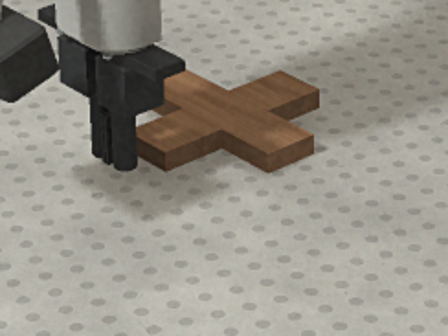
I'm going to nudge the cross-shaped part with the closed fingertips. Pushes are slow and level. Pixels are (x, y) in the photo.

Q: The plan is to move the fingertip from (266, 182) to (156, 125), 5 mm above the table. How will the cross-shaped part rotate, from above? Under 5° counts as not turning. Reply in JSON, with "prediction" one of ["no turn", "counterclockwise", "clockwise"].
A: {"prediction": "clockwise"}
